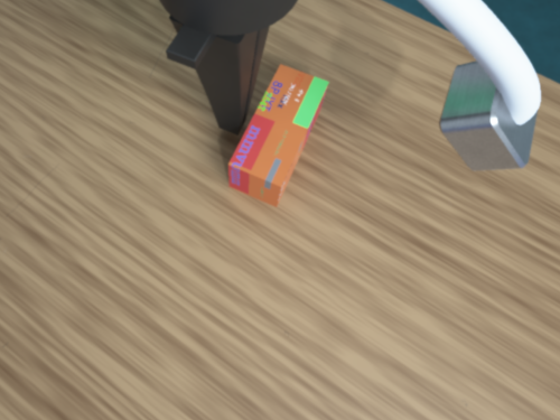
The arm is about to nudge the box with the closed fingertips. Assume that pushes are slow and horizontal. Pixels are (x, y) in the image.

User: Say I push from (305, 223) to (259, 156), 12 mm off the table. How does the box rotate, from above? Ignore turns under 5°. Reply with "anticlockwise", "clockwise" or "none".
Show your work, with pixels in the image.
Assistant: In the image, it goes mostly up.
The center of mass is at (278, 135). Projected to the push's height, it's at (277, 139).
The push's line passes left of the center of mass.
Pushing up, left of the center of mass, turns it clockwise.
Answer: clockwise
